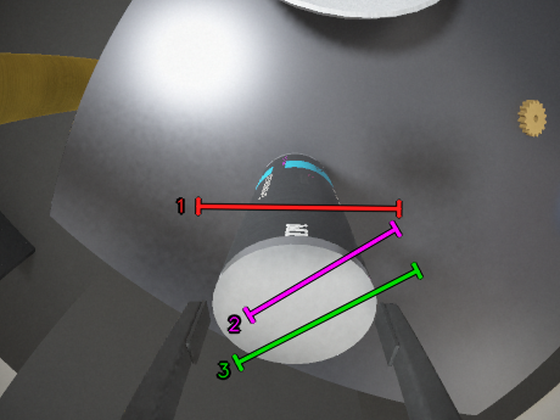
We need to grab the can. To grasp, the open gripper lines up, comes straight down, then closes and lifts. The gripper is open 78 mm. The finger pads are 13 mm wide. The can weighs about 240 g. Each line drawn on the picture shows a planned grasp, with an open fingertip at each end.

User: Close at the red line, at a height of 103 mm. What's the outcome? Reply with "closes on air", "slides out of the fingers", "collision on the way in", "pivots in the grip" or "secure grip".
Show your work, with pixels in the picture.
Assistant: Open fingertips: (198, 206) and (399, 208)
Way in: clear.
The fingers overlap it by 31 mm from their tips.
They meet a corner or a slope.
That's too steep for friction to hold.
Answer: slides out of the fingers
